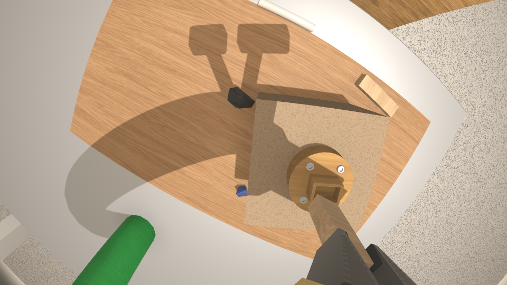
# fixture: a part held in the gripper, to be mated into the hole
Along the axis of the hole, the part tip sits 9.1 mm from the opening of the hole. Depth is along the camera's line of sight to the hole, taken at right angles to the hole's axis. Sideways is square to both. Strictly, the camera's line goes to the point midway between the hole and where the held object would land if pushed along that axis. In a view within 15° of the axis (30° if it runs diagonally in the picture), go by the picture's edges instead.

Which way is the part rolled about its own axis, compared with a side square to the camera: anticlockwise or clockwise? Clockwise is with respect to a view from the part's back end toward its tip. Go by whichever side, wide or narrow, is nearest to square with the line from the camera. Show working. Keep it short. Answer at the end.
Across its tip, its midline runs from (317, 212) to (327, 199)
Square to the camera, that would run from (315, 209) to (329, 202)
So it's rolled about 30° anticlockwise
So: anticlockwise
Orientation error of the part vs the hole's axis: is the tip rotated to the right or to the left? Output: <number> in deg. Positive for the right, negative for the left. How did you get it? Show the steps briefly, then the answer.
Tip at (322, 205)
30 mm back along its center line: (334, 229)
If it were straight, that would be at (332, 230)
The difference has a component of 2.0 px to the right
At about 1.63 px/mm, that's 2.0 / 1.63 = 1.2 mm
Its back end leans asin(1.2 / 30) = 2° that way, so its tip points to the left
So: -2
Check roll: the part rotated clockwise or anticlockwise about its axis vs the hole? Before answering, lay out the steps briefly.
Across its tip, its midline runs from (317, 212) to (327, 199)
Matched to the hole, that would run from (320, 212) to (324, 198)
So it's rolled about 24° clockwise
So: clockwise
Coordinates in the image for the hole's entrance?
(326, 194)
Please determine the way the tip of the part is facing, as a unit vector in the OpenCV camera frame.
[0.01, -0.24, 0.97]
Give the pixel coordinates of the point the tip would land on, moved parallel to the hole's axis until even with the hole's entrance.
(319, 199)
